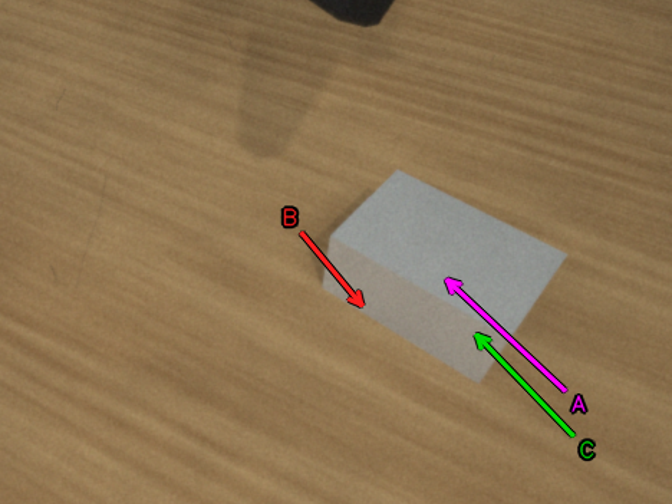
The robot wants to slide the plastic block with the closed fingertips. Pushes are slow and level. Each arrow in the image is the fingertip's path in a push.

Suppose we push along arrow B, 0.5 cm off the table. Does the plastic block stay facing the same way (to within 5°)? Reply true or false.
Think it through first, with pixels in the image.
The push goes from [302, 233] to [361, 304].
In the image, it goes mostly down.
The center of mass is at [436, 272]. Projected to the push's height, it's at [429, 287].
The push's line passes left of the center of mass.
Pushing down, left of the center of mass, turns it counterclockwise.
Answer: false
